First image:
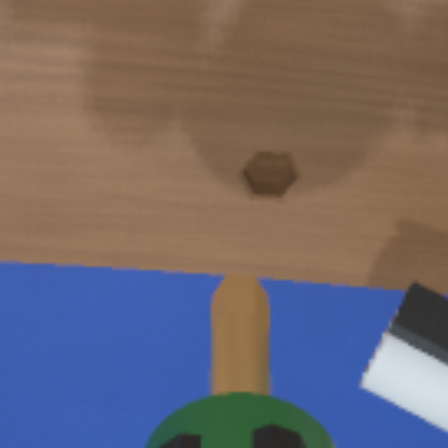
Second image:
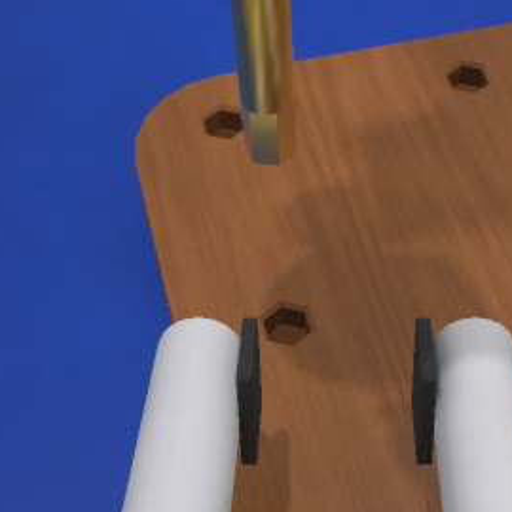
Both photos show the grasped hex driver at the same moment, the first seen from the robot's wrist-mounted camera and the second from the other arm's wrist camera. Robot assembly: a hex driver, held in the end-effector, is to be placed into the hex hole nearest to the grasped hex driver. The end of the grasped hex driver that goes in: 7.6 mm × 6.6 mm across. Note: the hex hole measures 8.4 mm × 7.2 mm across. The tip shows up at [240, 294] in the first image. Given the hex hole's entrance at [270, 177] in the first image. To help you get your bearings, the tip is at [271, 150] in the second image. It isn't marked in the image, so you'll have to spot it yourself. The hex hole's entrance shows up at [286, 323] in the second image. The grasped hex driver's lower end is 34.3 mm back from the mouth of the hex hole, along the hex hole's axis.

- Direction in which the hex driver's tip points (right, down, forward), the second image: [0.01, 0.58, 0.81]
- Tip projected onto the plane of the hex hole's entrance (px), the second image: [280, 298]
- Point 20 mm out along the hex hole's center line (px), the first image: [276, 244]
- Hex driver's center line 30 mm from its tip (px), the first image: [240, 429]
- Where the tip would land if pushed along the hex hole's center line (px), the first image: [234, 173]
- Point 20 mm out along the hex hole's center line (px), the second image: [282, 244]

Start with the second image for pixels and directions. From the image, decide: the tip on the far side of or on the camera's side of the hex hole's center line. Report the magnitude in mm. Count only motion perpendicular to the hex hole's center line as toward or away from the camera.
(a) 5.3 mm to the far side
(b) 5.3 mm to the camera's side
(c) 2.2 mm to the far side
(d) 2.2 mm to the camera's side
a

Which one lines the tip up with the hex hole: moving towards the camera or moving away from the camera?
Towards

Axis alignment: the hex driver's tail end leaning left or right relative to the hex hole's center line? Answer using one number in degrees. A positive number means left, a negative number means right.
1

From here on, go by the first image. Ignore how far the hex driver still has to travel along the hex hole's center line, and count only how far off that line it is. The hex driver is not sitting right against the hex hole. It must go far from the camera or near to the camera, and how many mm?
Far from the camera, by 1.1 mm.

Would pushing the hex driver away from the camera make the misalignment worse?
No
